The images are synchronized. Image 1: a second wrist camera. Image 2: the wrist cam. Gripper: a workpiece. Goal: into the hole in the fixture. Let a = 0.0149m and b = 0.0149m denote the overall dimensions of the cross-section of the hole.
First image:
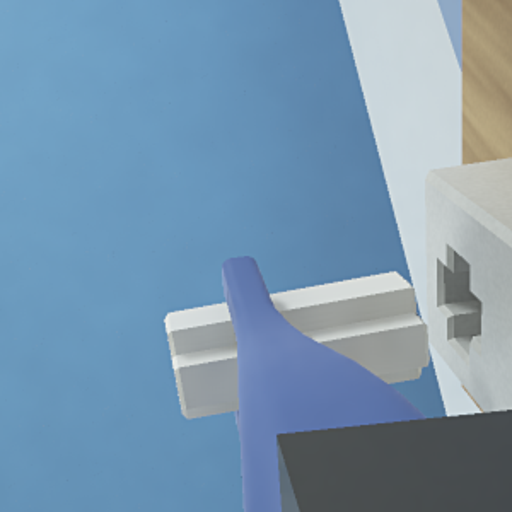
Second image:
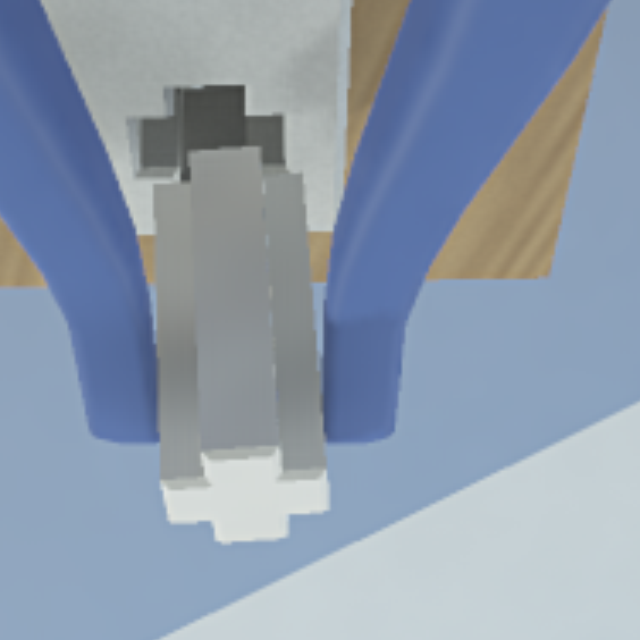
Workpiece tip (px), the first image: (411, 323)
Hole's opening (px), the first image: (457, 304)
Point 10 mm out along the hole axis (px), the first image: (389, 314)
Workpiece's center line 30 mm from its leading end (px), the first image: (211, 359)
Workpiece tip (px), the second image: (230, 197)
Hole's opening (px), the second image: (211, 147)
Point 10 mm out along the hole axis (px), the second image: (211, 224)
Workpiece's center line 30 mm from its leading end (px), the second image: (243, 448)
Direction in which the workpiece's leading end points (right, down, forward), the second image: [-0.06, -0.88, 0.46]
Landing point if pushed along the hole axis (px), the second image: (230, 145)
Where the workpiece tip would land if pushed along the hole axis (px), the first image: (458, 317)

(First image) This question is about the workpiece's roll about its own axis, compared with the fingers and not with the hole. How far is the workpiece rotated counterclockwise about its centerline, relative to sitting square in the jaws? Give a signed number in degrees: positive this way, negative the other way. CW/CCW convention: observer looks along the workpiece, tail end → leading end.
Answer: 3

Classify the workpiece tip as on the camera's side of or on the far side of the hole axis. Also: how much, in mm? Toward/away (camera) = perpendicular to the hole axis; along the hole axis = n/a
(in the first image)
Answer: Far side, 1 mm

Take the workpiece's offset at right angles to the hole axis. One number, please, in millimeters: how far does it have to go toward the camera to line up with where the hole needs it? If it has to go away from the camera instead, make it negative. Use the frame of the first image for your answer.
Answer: +1 mm

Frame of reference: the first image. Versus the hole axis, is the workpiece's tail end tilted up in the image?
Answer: No

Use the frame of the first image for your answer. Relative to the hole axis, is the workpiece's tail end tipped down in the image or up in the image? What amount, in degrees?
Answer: Down, 2°

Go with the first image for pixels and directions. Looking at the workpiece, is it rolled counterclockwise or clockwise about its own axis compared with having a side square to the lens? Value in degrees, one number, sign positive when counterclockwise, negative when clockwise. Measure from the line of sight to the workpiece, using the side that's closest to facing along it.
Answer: -27

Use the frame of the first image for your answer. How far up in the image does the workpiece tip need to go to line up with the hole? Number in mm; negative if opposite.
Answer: 2

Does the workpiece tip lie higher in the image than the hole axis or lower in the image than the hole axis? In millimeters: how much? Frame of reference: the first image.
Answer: Lower, 2 mm

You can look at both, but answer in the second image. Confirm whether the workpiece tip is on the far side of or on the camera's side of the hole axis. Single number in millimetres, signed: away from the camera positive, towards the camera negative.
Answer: 0

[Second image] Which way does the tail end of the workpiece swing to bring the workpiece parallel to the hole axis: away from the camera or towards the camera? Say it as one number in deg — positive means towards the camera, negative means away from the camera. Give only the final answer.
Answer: -1

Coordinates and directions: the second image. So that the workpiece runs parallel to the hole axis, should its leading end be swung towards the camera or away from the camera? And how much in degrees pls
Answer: Towards, 1°
